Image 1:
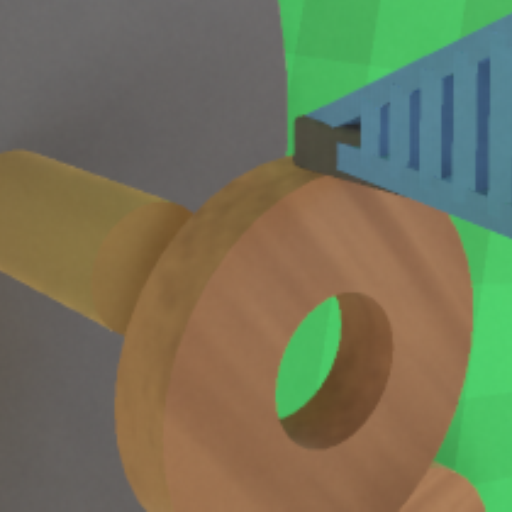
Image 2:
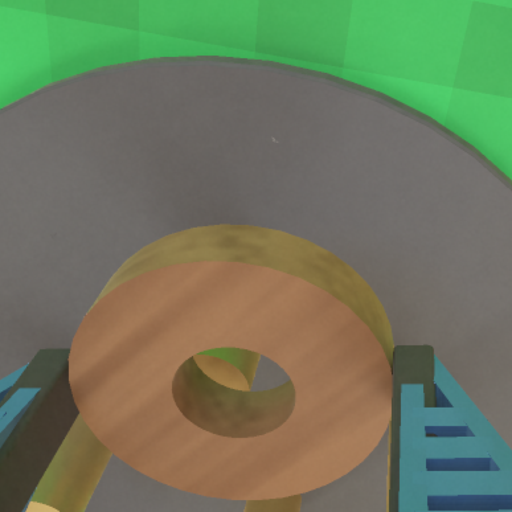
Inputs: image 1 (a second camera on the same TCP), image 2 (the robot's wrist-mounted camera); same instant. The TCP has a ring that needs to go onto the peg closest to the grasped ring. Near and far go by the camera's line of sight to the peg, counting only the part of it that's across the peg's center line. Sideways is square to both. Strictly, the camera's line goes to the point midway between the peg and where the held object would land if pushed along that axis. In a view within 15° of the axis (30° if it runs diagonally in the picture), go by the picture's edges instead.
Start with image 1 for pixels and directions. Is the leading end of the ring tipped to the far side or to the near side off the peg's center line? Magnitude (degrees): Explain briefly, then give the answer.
If it were straight, the ring would be seen about 43° from end-on
It's seen about 44° from end-on
Its back end leans 44 - 43 = 1° to the far side, so its leading end points to the near side
=> 1 degree to the near side
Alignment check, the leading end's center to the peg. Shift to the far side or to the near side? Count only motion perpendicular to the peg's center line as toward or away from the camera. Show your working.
Image 1: leading end at (285, 345), peg at (152, 269)
Image 2: leading end at (247, 349), peg at (205, 387)
Let g be the gap along the axis, d the offset away from image 1's camera, and s the offset downward in image 1
s ≈ 1.7 mm
In image 1 it looks 18.4 mm out along the axis: 0.58 g + 0.81 d - 0.01 s = 18.4
In image 2 it looks -7.2 mm out along the axis: 0.74 g - 0.67 d + 0.09 s = -7.2
Solving: g = 6.5 mm, d = 18.1 mm
=> Near side
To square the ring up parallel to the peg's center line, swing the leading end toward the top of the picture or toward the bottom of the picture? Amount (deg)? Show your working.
Leading end at (285, 345)
10 mm back along its center line: (339, 371)
If it were straight, that would be at (338, 369)
The difference has a component of 1.1 px toward the bottom of the picture
At about 9.27 px/mm, that's 1.1 / 9.27 = 0.1 mm
Its back end leans asin(0.1 / 10) = 1° that way, so its leading end points toward the top of the picture
=> 1 degree down
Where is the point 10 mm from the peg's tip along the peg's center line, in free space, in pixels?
(201, 290)
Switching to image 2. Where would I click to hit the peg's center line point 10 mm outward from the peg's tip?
(188, 432)
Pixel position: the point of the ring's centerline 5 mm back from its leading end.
(240, 372)
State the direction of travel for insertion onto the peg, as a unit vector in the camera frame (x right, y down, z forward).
[0.00, -0.48, 0.88]
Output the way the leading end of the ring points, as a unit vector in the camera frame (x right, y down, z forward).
[-0.02, -0.47, 0.88]
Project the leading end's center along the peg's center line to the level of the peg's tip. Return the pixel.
(256, 323)
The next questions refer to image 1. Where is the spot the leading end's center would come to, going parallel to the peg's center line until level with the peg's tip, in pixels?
(253, 330)
